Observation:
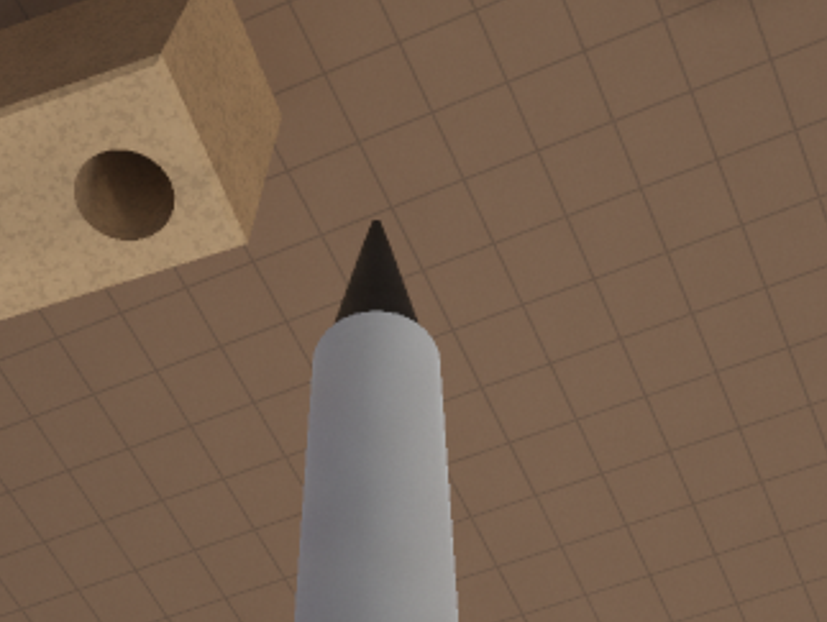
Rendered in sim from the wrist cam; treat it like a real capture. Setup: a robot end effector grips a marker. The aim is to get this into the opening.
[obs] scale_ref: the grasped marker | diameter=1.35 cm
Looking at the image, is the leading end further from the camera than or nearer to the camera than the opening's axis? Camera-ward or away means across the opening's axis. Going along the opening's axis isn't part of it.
nearer
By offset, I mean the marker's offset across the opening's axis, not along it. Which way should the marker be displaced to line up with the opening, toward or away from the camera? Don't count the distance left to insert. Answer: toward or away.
away
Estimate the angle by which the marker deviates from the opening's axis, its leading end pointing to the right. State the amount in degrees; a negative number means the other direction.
-3
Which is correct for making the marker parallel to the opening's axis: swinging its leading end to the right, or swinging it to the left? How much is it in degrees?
3° right
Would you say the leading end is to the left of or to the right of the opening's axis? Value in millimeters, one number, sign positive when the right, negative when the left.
33.3
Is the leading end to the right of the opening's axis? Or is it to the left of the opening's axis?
right
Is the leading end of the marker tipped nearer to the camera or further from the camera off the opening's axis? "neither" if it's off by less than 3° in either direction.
neither
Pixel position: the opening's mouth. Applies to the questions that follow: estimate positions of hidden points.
(124, 195)
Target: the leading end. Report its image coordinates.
(376, 224)
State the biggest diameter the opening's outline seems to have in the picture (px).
103
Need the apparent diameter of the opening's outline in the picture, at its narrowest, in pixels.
88
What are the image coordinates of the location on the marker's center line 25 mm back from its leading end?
(376, 335)
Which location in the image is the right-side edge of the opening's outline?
(173, 209)
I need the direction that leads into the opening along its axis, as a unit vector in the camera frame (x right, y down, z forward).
[0.04, -0.45, 0.89]
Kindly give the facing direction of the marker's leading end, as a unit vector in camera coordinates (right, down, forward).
[0.00, -0.48, 0.88]
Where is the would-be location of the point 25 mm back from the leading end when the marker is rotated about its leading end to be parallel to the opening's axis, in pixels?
(367, 329)
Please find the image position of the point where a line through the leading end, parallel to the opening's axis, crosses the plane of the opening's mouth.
(382, 153)
